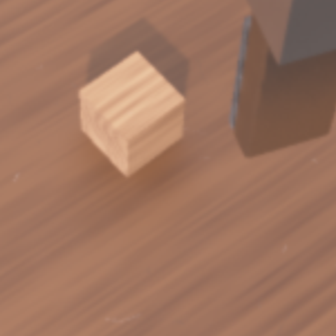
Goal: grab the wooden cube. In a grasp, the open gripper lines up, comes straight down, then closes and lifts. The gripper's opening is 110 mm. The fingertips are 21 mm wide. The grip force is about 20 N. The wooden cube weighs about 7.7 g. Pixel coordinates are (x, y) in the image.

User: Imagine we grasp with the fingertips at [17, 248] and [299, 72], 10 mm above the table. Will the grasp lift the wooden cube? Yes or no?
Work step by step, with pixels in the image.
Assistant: Way in: clear.
The fingers overlap it by 13 mm from their tips.
Width at the pads: 23 mm
Once gripped, the pads press on it head-on.
Weight: about 7.7 g
Center of mass: [132, 114], 11 mm horizontally from the middle of where it's gripped
The pads can hold that.
Answer: Yes
